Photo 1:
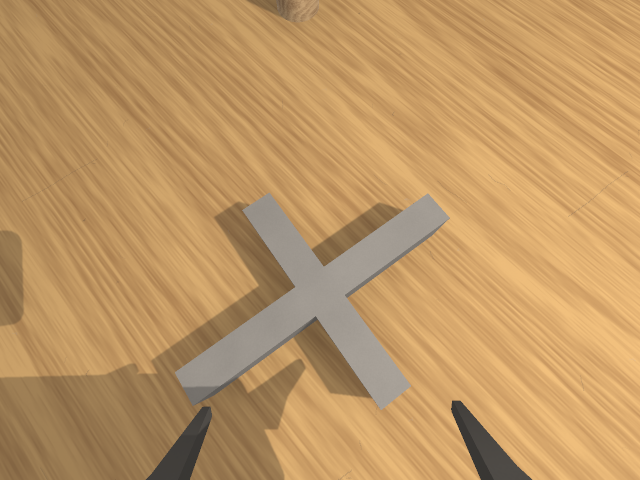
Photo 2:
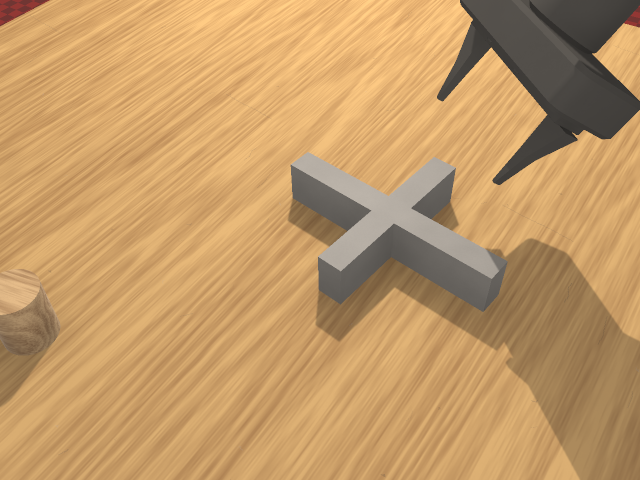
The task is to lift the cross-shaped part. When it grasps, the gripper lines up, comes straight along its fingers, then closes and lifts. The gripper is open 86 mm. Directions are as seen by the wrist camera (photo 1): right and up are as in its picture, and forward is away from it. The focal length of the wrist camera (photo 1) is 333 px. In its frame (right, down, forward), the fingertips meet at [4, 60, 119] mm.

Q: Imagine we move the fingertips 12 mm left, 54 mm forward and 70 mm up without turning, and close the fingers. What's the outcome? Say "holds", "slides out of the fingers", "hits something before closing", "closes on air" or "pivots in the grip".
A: closes on air
